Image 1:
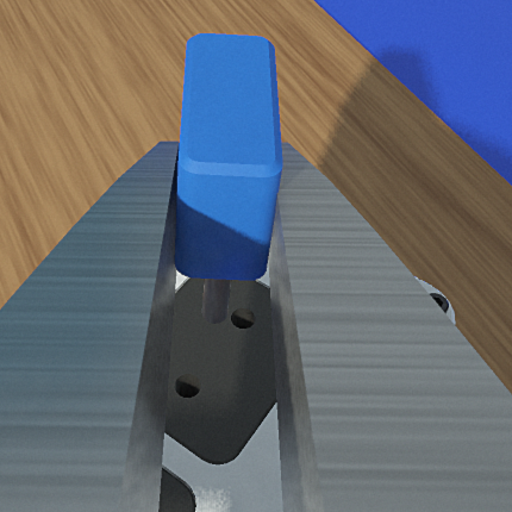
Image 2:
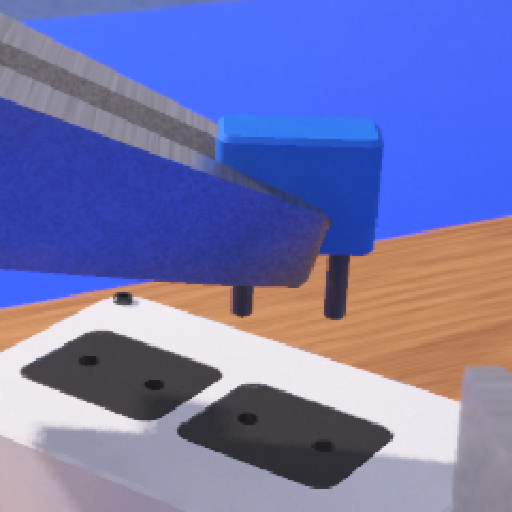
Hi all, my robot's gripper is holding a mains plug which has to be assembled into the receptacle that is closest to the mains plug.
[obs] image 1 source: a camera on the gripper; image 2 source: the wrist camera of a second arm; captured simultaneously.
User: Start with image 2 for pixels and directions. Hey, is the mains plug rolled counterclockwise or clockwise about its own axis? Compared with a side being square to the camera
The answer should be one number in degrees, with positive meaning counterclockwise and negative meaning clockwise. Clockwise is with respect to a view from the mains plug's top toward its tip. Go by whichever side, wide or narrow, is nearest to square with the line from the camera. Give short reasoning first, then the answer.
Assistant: Across its tip, its midline runs from [231, 313] to [344, 316]
Square to the camera, that would run from [231, 311] to [344, 318]
So it's rolled about 4° counterclockwise
Answer: 4

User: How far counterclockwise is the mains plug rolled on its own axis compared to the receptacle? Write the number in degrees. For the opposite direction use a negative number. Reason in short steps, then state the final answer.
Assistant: Across its tip, its midline runs from [231, 313] to [344, 316]
Matched to the receptacle, that would run from [241, 298] to [336, 331]
So it's rolled about 35° counterclockwise
Answer: 35

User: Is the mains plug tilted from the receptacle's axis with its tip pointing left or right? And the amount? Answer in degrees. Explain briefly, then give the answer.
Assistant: Tip at [287, 314]
30 mm back along its center line: [296, 179]
If it were straight, that would be at [295, 177]
The difference has a component of 1.1 px right
At about 5.1 px/mm, that's 1.1 / 5.1 = 0.2 mm
Its top leans asin(0.2 / 30) = 0° that way
Answer: 0 deg

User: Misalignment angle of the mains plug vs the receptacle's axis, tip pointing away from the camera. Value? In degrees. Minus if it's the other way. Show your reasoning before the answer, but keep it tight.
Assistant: Tip at [287, 314]
30 mm back along its center line: [296, 179]
If it were straight, that would be at [295, 177]
The difference has a component of 2.2 px toward the camera
At about 1.74 px/mm, that's 2.2 / 1.74 = 1.3 mm
Its top leans asin(1.3 / 30) = 2° that way, so its tip points away from the camera
Answer: 2
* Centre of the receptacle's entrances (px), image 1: [216, 350]
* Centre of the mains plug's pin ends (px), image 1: [215, 269]
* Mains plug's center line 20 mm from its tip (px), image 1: [222, 191]
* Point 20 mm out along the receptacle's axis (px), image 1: [218, 289]
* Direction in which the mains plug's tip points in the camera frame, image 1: [-0.06, 0.77, 0.64]
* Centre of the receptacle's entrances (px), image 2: [285, 432]
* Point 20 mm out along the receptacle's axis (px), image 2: [290, 347]
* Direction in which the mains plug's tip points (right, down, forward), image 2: [-0.03, 0.90, 0.44]
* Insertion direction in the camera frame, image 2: [-0.03, 0.91, 0.40]
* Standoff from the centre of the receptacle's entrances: 27.2 mm
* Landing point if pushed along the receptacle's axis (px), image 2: [281, 430]
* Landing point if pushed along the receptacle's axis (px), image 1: [213, 354]

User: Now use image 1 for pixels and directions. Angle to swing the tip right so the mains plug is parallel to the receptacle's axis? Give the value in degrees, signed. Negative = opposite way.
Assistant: 2
